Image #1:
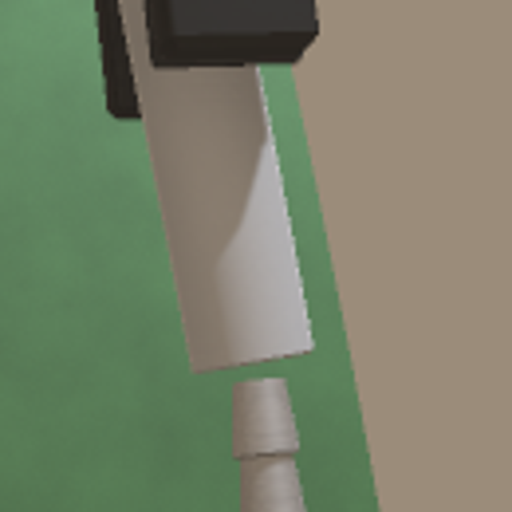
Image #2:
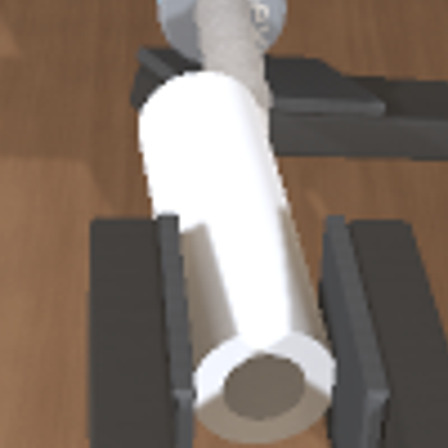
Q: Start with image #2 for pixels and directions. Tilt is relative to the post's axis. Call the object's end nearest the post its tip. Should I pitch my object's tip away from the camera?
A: Yes.
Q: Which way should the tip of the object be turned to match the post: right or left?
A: Right
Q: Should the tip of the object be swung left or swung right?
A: It should be swung right.
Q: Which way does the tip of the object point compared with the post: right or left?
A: Left
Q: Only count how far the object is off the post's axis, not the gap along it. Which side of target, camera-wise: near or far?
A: Near.
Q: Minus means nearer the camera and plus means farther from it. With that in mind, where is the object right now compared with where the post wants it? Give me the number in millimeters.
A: -1.9 mm
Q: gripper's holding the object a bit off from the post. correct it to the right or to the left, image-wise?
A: to the right
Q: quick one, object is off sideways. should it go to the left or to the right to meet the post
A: to the right
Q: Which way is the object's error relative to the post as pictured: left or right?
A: Left
